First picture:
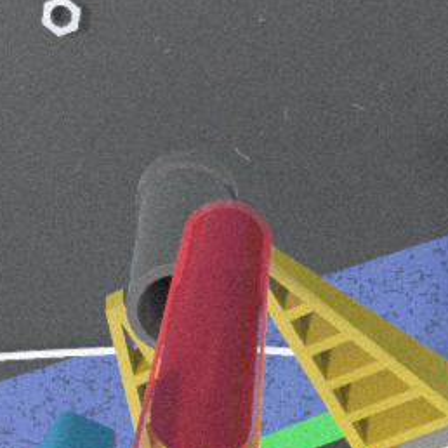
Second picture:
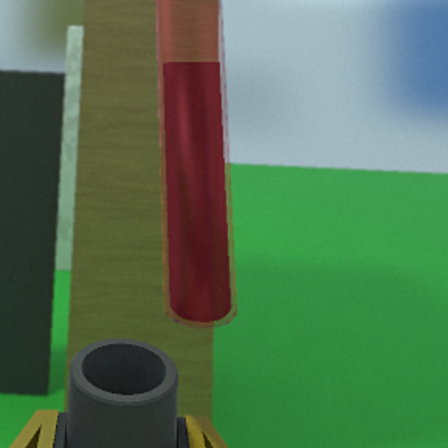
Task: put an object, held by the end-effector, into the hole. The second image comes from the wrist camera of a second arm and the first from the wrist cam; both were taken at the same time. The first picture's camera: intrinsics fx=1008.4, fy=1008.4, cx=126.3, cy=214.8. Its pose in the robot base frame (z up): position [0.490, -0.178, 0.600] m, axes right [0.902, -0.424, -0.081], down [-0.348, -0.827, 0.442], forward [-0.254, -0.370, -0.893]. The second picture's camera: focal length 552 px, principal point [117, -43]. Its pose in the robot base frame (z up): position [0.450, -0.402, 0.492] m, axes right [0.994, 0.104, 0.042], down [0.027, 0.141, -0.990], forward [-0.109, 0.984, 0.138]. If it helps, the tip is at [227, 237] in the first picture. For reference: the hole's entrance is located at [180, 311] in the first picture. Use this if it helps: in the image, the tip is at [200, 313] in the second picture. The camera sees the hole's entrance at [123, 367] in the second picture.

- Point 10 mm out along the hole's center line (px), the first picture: [178, 338]
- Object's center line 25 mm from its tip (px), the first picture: [217, 303]
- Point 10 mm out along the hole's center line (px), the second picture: [125, 315]
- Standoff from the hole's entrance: 5.2 mm
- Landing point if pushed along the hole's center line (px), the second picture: [200, 337]
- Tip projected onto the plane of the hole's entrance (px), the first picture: [227, 225]
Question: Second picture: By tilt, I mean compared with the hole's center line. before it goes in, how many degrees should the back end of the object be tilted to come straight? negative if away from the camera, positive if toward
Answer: +3°
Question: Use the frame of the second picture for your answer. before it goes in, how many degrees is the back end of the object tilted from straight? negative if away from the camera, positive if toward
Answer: -3°
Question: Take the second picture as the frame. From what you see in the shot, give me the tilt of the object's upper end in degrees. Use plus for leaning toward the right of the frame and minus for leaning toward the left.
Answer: -3°
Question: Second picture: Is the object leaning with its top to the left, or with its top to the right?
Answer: Top to the left
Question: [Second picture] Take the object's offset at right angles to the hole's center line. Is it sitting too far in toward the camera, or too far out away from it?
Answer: Too far out away from it
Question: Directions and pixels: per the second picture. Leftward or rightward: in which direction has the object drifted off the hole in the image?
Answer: Rightward
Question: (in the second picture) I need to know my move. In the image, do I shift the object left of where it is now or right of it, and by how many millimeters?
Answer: Left of it, 16.5 mm
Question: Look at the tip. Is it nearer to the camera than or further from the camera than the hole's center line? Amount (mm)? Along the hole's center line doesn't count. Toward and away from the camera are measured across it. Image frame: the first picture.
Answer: Nearer, 20.2 mm
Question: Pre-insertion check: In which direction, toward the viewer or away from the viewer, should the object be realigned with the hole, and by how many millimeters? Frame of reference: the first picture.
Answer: Away from the viewer, 20.2 mm
